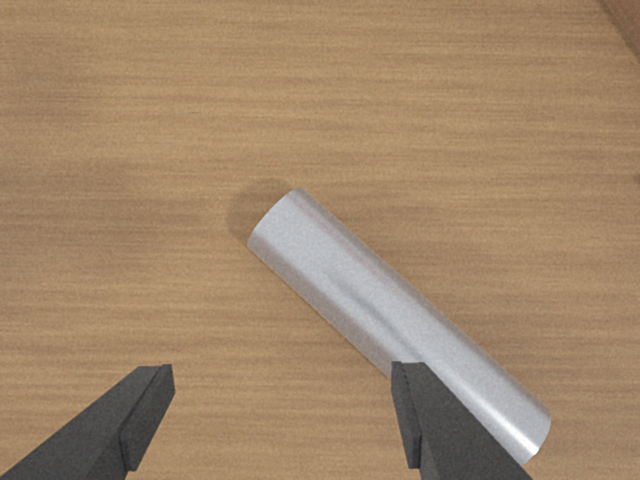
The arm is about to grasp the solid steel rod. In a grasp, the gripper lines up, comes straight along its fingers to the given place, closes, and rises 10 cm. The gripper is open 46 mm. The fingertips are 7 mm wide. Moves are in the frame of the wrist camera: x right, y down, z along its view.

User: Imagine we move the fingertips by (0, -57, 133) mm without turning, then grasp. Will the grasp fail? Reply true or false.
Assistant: true

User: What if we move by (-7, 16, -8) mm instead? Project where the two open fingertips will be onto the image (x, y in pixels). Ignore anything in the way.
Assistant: (122, 473) and (359, 471)
